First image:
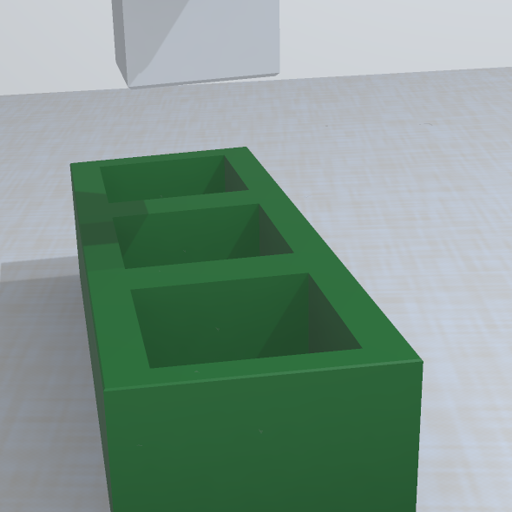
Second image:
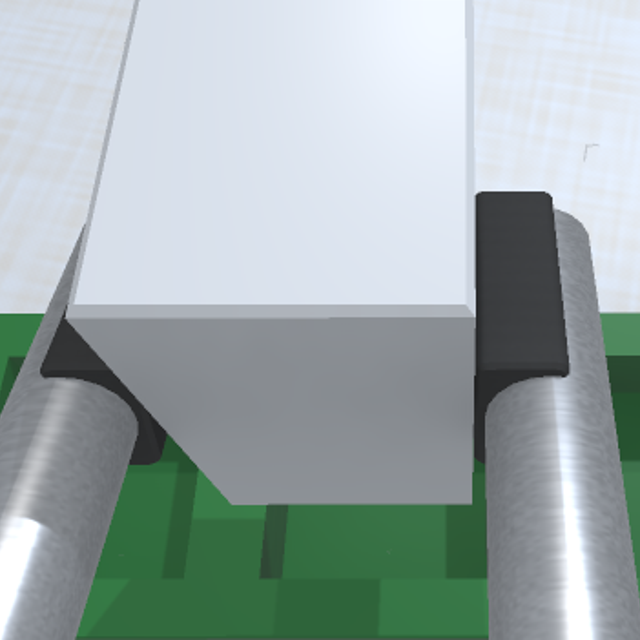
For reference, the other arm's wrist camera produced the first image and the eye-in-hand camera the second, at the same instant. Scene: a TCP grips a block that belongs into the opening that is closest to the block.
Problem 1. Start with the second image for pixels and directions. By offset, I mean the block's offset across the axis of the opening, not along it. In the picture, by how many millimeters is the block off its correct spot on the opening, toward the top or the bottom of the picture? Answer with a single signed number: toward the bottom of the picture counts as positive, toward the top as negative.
-0.7 mm

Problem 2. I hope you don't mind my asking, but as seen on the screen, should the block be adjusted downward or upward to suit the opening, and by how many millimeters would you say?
Downward, 0.7 mm

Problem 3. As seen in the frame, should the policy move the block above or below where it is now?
Below
